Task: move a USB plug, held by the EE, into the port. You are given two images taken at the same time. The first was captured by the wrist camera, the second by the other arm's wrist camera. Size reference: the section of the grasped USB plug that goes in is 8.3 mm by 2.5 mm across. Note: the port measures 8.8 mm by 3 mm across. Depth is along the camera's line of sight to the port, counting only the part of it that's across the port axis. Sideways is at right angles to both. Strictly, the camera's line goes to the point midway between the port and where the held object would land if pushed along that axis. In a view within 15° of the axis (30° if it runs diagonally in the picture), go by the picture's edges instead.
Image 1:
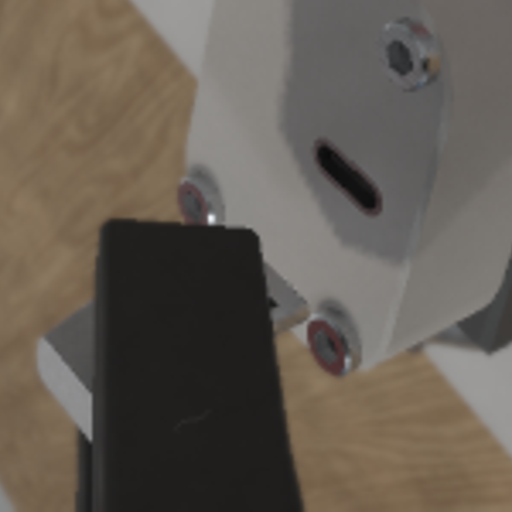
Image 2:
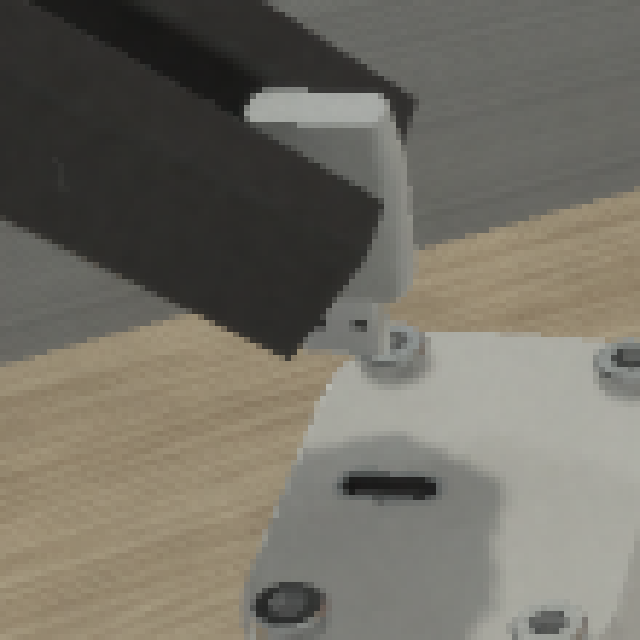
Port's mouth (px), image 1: (347, 177)
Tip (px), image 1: (283, 286)
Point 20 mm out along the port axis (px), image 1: (191, 244)
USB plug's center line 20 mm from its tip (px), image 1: (113, 375)
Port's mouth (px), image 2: (389, 486)
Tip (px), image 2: (345, 347)
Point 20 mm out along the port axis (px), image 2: (364, 306)
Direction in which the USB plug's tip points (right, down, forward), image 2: [-0.02, 0.79, 0.61]
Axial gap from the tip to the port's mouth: 10.8 mm
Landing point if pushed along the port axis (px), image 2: (359, 442)
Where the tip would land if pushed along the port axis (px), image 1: (364, 248)
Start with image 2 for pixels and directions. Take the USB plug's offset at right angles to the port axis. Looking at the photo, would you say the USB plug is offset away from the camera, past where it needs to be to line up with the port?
Yes
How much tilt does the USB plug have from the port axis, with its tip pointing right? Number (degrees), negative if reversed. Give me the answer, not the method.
-1
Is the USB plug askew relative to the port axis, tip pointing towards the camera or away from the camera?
Towards
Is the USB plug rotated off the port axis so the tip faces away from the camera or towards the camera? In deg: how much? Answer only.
Towards, 3 degrees
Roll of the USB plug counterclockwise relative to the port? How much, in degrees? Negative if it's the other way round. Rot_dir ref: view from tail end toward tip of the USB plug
3
